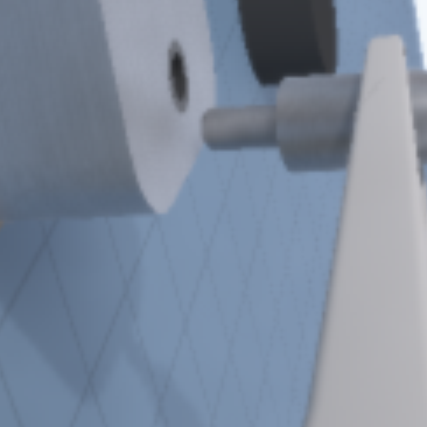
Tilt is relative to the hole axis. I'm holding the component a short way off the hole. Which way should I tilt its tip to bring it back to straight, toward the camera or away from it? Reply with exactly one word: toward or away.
toward

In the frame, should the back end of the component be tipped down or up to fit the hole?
up

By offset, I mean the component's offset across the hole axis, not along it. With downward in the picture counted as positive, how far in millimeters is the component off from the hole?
+7.0 mm
